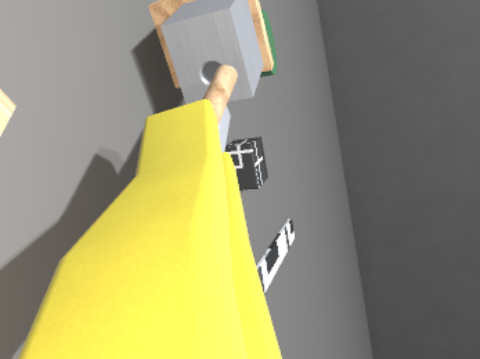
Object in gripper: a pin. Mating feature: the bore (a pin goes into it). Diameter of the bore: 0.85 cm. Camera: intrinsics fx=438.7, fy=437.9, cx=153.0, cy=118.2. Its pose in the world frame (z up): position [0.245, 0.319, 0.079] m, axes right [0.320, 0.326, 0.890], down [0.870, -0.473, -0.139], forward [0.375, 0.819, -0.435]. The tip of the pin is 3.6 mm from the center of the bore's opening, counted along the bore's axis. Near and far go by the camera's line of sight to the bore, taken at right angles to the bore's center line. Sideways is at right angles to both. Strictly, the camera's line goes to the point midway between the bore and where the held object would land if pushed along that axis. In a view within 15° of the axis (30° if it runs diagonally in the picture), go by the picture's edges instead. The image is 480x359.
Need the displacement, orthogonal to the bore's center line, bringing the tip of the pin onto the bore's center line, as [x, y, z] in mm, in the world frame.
[-0.1, 0.0, -6.0]
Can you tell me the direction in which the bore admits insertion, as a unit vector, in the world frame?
[0.00, 1.00, 0.00]
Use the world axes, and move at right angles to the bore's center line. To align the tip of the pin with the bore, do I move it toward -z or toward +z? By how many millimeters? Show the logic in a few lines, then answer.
Move to the right ≈ -4.6 mm, along [0.65, 0.00, 0.76]
Move further from the camera ≈ 3.8 mm, along [0.76, 0.00, -0.65]
z: -4.6 × 0.76 + 3.8 × -0.65 = -6.0 mm
=> -z, 6.0 mm
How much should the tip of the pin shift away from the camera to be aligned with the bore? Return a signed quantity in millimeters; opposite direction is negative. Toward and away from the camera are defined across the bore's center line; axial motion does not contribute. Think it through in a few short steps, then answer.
Tip at (226, 74), bore at (212, 73)
Gap along the axis ≈ 3.6 mm
Pushed straight in, it lands at (228, 70)
Its miss has a component of 9.5 px nearer to the camera
Scale that way ≈ 2.49 px/mm
Offset = 9.5 / 2.49 = 3.8 mm
=> 3.8
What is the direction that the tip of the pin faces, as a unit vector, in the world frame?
[-0.13, 0.99, 0.07]
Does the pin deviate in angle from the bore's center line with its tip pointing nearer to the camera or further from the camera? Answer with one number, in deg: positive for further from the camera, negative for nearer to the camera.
-8
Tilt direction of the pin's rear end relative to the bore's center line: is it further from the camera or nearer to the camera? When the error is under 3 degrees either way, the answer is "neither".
further
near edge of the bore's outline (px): (217, 64)
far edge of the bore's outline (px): (208, 82)
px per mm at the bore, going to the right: 2.7
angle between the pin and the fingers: 19 degrees
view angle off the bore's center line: 26 degrees
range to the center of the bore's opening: 16.5 cm
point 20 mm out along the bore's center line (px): (199, 96)
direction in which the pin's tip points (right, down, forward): [0.35, -0.59, 0.73]
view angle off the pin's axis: 34 degrees
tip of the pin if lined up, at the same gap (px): (210, 77)
